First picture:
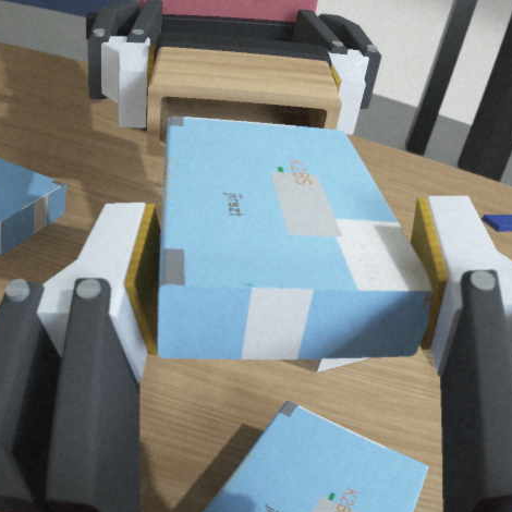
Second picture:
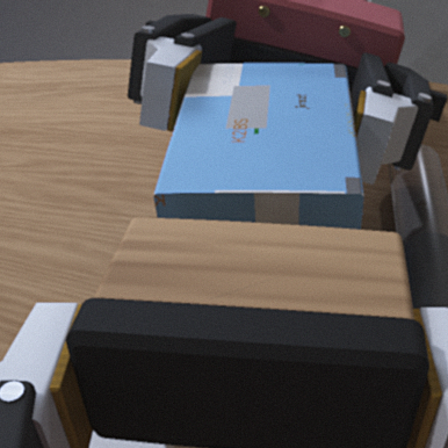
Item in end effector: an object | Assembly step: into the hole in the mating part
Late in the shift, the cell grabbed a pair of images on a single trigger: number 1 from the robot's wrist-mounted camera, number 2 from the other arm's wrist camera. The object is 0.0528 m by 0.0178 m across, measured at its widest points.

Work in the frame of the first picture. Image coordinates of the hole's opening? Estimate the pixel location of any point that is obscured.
[242, 127]
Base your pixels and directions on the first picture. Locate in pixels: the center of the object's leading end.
[255, 150]
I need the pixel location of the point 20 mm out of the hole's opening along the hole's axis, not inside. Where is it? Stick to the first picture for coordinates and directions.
[244, 161]
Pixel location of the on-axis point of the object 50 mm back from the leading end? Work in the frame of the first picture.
[279, 246]
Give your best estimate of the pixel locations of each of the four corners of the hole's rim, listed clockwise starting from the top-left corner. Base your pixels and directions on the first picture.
[160, 96], [328, 109], [317, 156], [159, 146]
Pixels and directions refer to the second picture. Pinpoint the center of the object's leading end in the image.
[258, 220]
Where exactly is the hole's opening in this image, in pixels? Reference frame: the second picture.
[263, 272]
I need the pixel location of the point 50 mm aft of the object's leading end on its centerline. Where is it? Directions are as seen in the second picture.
[266, 122]
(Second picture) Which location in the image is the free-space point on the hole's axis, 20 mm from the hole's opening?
[270, 227]
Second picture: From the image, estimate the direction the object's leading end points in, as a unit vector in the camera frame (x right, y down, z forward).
[-0.03, 0.77, -0.64]
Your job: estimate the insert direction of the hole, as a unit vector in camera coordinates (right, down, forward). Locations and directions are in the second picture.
[-0.07, 0.66, -0.74]
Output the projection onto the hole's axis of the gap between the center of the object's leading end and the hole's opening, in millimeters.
18.2 mm
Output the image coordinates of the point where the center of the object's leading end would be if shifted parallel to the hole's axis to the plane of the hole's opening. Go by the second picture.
[250, 260]
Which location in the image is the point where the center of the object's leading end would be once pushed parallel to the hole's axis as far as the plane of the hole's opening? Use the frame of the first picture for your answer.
[252, 119]
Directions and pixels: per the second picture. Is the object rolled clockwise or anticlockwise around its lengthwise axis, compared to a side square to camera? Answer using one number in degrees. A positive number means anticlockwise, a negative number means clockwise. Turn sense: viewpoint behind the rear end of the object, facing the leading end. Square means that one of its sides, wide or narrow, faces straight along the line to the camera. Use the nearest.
-6
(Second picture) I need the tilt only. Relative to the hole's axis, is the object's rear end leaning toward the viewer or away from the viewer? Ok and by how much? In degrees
Toward, 8°
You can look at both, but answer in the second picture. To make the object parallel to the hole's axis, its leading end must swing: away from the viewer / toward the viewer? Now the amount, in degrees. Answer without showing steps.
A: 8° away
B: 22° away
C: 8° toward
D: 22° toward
C
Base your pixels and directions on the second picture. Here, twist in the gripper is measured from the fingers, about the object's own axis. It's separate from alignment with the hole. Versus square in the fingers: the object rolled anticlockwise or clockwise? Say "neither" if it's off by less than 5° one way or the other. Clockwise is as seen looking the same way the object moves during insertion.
Clockwise
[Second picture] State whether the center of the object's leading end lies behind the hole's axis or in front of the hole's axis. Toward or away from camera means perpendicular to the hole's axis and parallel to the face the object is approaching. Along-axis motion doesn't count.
In front
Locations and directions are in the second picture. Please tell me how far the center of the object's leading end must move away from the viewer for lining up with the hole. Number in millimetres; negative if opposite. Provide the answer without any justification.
2.8
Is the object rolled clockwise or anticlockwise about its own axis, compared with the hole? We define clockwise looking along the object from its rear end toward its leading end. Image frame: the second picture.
Clockwise
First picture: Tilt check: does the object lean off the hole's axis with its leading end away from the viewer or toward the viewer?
Away
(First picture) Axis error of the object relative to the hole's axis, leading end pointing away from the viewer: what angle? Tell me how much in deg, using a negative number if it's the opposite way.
8
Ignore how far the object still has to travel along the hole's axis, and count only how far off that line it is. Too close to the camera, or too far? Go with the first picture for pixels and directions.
Too close.
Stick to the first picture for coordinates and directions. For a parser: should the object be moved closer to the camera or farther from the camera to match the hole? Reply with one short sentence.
It should be moved farther from the camera.
